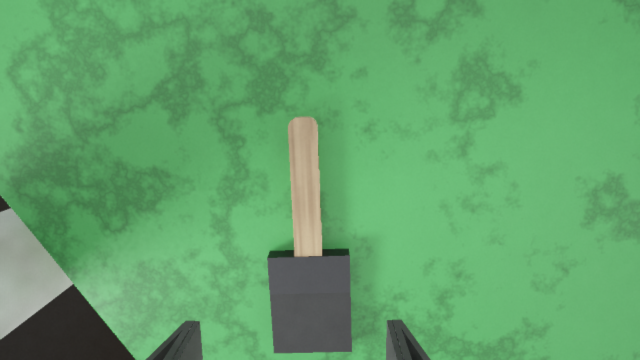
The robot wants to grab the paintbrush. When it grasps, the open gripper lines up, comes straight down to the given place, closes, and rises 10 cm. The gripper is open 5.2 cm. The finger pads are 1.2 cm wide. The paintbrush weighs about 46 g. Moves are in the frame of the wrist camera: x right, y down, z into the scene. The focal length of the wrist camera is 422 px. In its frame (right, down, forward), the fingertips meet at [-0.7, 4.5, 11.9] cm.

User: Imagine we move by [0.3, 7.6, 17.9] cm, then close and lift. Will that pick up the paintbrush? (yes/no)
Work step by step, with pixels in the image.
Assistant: Open fingertips: [277, 350] and [350, 350]
Their height above the table: 0.6 cm
Way in: a finger hits the paintbrush at [275, 353].
Answer: no

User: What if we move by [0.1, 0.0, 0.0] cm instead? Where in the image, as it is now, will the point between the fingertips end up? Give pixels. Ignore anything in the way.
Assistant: [297, 339]

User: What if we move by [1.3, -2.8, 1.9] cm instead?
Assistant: [336, 231]

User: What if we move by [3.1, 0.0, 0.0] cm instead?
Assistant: [401, 339]

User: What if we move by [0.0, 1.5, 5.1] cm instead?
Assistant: [301, 328]
